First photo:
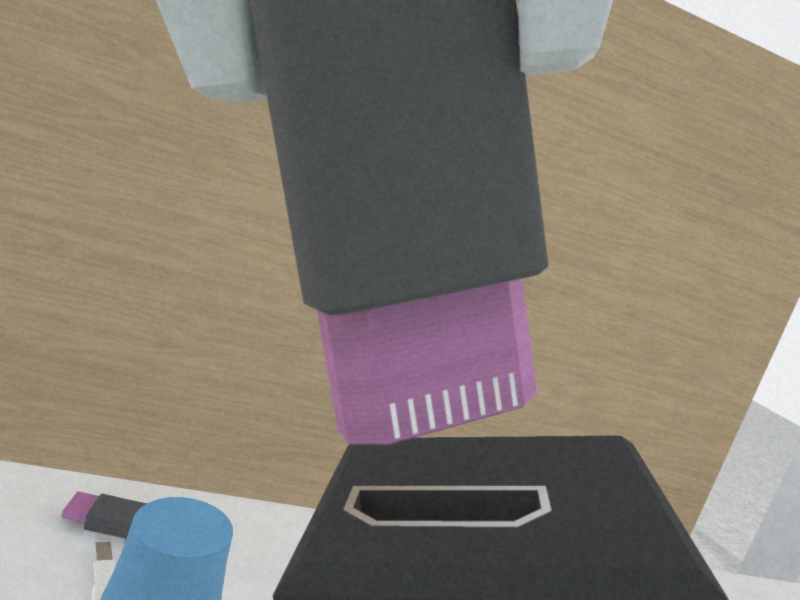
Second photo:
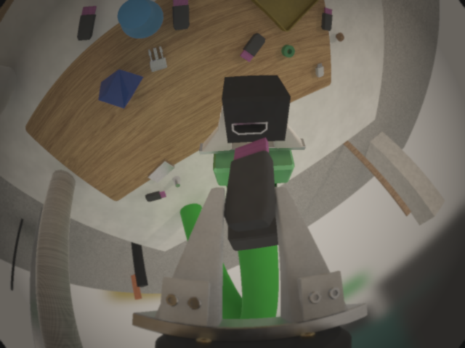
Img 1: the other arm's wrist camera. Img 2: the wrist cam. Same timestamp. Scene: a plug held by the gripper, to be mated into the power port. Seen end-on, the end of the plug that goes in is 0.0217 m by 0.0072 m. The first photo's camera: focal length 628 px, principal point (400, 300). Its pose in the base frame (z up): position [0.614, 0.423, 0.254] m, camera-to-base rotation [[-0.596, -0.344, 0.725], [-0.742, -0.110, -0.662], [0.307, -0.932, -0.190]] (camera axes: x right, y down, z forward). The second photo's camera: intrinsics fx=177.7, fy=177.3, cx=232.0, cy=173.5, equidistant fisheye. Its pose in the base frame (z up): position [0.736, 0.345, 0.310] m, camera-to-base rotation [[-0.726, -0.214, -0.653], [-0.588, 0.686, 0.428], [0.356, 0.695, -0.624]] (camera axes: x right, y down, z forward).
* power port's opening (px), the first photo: (445, 505)
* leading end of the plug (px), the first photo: (444, 416)
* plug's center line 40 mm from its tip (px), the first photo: (386, 25)
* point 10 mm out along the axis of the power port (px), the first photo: (441, 424)
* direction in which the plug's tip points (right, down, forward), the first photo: [0.15, 0.98, 0.14]
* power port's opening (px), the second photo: (249, 128)
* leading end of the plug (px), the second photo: (252, 146)
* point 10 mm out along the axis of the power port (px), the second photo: (250, 137)
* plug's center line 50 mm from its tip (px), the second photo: (248, 217)
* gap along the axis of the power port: 12.8 mm
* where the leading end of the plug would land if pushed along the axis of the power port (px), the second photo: (251, 134)
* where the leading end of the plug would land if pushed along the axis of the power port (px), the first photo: (450, 528)
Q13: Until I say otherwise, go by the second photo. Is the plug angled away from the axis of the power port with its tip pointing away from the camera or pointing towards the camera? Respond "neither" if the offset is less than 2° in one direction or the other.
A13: neither
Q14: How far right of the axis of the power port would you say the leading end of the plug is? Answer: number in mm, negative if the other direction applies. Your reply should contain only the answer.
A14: 0.4
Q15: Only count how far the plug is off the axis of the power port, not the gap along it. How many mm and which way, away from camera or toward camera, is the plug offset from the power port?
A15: 5.3 mm away from the camera.
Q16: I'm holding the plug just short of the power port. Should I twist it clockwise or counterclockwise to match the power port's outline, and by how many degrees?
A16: Clockwise, 26 degrees.
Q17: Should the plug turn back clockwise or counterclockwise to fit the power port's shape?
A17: clockwise
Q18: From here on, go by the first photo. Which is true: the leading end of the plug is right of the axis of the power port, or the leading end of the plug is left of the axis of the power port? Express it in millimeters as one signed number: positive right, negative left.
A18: 0.4
